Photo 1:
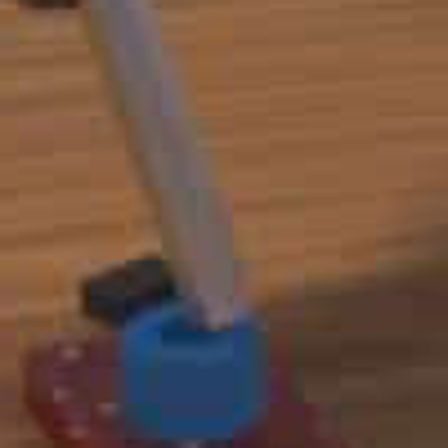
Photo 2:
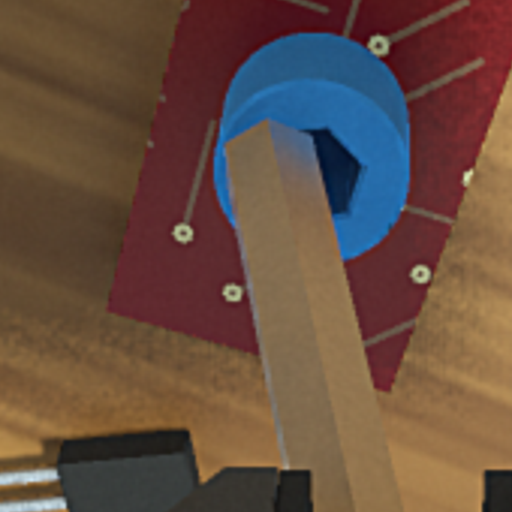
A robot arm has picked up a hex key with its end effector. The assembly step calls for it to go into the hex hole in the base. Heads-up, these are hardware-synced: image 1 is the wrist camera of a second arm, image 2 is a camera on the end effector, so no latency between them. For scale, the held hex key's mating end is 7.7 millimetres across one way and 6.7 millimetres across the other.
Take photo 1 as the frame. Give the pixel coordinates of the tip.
(225, 318)
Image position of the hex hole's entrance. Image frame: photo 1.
(190, 329)
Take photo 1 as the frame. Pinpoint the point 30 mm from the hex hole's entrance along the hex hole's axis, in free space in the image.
(182, 74)
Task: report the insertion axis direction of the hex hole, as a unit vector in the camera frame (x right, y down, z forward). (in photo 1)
[0.02, 0.94, 0.33]
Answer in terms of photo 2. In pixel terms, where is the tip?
(268, 156)
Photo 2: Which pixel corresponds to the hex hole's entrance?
(311, 177)
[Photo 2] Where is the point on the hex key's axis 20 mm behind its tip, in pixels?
(307, 335)
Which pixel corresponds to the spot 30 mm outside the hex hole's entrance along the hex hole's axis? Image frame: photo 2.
(293, 370)
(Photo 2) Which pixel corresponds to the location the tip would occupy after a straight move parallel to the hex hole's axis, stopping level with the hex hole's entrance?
(268, 150)
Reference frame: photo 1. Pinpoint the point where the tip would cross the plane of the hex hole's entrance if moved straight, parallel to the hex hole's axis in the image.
(225, 327)
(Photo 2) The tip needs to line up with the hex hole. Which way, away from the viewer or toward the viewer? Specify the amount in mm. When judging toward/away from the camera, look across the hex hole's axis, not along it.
1.7 mm away
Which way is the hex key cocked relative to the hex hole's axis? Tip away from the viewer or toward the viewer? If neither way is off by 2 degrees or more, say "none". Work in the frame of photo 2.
Toward
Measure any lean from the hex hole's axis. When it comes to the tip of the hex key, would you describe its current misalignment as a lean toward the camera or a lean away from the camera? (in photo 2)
Toward
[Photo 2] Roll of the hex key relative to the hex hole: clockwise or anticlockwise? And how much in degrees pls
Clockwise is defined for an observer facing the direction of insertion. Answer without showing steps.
18 degrees anticlockwise
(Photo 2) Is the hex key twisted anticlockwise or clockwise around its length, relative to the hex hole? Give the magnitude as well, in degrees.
18 degrees anticlockwise
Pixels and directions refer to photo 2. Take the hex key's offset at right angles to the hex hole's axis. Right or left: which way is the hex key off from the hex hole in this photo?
It's off to the left.
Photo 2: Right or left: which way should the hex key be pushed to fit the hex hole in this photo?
It should be pushed to the right.
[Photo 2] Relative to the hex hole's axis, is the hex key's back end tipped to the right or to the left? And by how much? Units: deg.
13 degrees right
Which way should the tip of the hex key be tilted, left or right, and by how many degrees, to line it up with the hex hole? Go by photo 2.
Right, 13 degrees
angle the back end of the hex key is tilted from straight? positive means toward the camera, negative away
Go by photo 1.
-6°
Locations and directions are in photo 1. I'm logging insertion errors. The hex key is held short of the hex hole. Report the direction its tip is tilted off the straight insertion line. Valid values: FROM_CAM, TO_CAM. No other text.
TO_CAM
